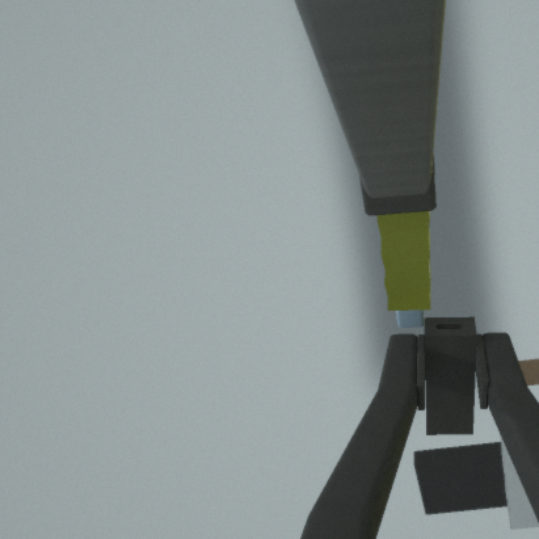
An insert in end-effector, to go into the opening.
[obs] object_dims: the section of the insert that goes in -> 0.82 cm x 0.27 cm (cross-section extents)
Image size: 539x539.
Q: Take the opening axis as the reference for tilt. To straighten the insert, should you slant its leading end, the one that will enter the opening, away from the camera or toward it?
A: toward

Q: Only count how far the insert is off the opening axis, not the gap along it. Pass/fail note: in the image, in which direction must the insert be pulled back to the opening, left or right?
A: Right

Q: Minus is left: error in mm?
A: -11.8 mm

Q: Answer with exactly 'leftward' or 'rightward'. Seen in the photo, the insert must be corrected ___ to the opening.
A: rightward
